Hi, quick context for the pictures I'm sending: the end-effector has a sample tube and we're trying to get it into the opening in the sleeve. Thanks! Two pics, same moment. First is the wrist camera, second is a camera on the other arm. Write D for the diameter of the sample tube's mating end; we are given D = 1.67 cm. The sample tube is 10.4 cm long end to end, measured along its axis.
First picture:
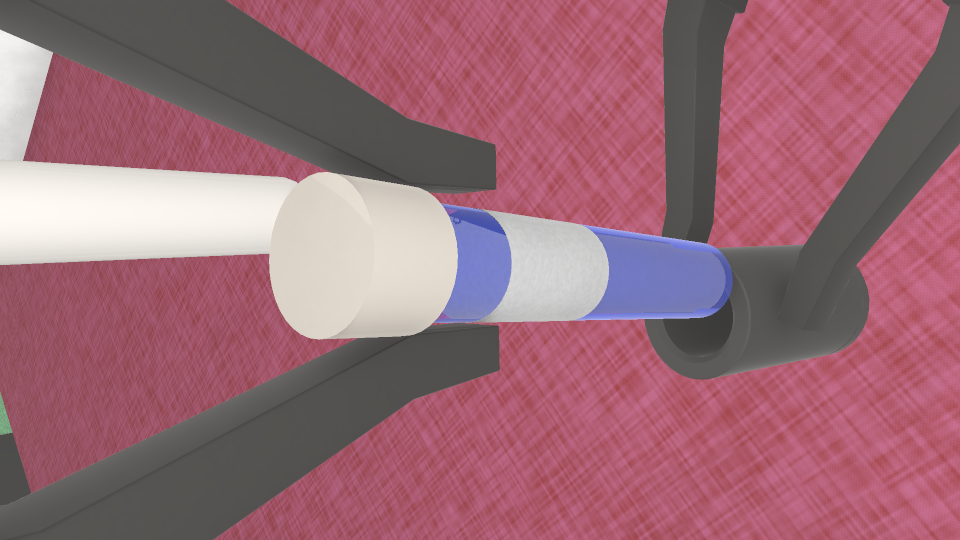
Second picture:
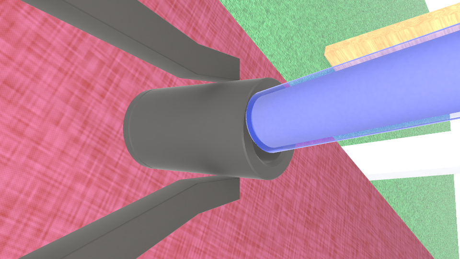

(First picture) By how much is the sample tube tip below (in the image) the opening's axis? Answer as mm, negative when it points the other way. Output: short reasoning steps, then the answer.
Tip at (698, 280), opening at (692, 314)
Gap along the axis ≈ 3.2 mm
Pushed straight in, it lands at (707, 279)
Its miss has a component of 33.2 px toward the top of the picture
Scale that way ≈ 4.43 px/mm
Offset = 33.2 / 4.43 = 7.5 mm
So: -7.5

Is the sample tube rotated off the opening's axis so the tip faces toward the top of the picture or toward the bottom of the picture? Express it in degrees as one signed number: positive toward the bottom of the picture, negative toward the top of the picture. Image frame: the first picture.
3

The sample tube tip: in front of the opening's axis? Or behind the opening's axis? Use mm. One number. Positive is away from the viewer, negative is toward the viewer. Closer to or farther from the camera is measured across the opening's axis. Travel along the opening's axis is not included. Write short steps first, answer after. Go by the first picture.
The first picture: tip at (698, 280), opening at (692, 314)
The second picture: tip at (265, 122), opening at (272, 128)
Let g be the gap along the axis, d the offset away from the first picture's camera, and s the offset downward in the first picture
s ≈ -7.5 mm
In the first picture it looks -2.2 mm out along the axis: 0.62 g + 0.79 d + 0.03 s = -2.2
In the second picture it looks -1.7 mm across the axis (down is positive): 0.92 d - 0.39 s = -1.7
Solving: g = 3.2 mm, d = -5.0 mm
So: -5.0

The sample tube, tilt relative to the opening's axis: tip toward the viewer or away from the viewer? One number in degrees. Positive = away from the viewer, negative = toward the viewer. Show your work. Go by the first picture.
Tip at (698, 280)
50 mm back along its center line: (571, 272)
If it were straight, that would be at (526, 293)
The difference has a component of 42.1 px toward the viewer
At about 3.78 px/mm, that's 42.1 / 3.78 = 11.1 mm
Its rear end leans asin(11.1 / 50) = 13° that way, so its tip points away from the viewer
So: 13
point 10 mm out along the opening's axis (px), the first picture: (664, 317)
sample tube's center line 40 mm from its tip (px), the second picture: (419, 82)
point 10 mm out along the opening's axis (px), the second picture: (303, 128)
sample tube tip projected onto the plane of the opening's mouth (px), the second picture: (255, 122)

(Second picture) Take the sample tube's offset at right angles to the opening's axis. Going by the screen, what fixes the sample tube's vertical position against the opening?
Bring it lower
